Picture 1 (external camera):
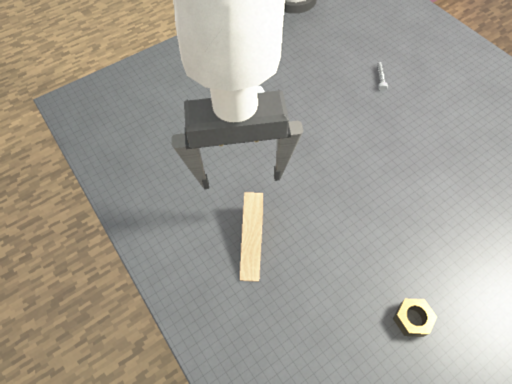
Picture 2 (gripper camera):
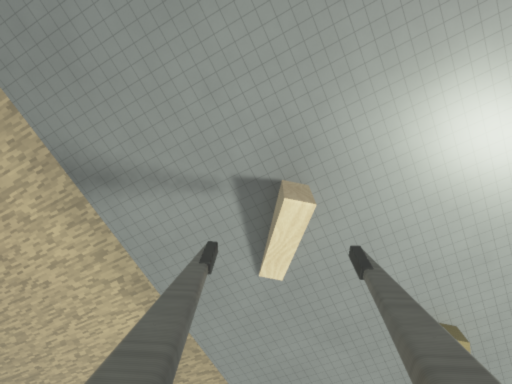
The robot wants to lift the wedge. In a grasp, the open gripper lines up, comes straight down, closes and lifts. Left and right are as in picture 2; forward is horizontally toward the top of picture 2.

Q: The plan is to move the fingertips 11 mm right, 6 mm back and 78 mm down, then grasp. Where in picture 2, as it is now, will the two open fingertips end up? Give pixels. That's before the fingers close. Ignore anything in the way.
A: [246, 204] and [335, 206]

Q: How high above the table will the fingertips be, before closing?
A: 12 mm

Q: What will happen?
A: It's held firmly, and lifts cleanly.

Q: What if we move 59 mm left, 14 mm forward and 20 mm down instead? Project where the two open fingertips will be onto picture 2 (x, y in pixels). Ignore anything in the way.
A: [133, 209] and [250, 212]

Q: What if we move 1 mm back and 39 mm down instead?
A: [227, 219] and [333, 222]

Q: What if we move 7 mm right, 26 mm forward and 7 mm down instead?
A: [230, 201] and [364, 204]

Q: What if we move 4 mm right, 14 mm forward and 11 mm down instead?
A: [226, 218] and [353, 221]

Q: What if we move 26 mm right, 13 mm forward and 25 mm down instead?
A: [262, 210] and [380, 213]

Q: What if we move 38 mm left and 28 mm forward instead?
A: [149, 202] and [285, 206]

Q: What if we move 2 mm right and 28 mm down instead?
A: [228, 225] and [341, 228]

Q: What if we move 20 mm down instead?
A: [223, 230] and [340, 233]
